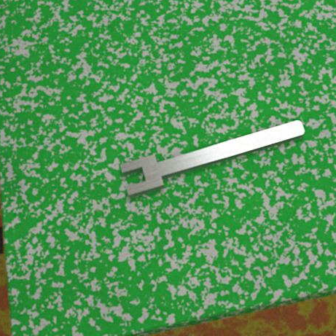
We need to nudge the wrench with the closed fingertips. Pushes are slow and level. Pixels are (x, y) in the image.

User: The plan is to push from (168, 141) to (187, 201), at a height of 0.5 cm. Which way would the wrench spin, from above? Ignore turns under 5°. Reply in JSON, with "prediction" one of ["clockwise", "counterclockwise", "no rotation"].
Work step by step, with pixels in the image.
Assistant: In the image, it goes mostly down.
The center of mass is at (206, 157).
The push's line passes left of the center of mass.
Pushing down, left of the center of mass, turns it counterclockwise.
Answer: {"prediction": "counterclockwise"}
